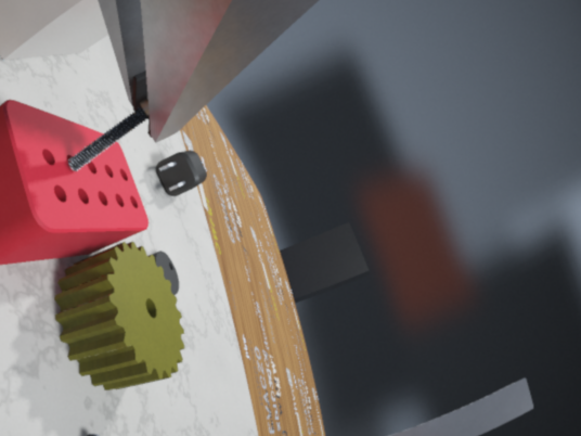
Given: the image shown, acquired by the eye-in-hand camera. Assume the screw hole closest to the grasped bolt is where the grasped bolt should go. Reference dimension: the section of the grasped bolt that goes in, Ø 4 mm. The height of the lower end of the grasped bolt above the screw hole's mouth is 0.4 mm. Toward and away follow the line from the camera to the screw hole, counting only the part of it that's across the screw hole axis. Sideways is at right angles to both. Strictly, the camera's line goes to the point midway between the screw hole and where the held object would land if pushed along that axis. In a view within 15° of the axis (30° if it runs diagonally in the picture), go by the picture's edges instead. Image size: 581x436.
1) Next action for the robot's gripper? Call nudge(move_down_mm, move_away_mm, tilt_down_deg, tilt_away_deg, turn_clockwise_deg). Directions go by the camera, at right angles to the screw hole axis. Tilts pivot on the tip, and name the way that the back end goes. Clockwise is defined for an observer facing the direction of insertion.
nudge(-0.8, 2.0, 6, -7, 0)

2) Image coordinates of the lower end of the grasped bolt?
x=71, y=166

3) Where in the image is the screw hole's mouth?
x=72, y=162

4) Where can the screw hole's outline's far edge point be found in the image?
x=75, y=160

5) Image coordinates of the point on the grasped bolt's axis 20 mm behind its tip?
x=131, y=122

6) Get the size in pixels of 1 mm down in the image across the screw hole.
3.6

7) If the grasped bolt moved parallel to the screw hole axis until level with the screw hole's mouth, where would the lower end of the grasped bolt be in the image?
x=70, y=166

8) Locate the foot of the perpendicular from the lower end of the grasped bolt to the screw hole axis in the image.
x=73, y=161
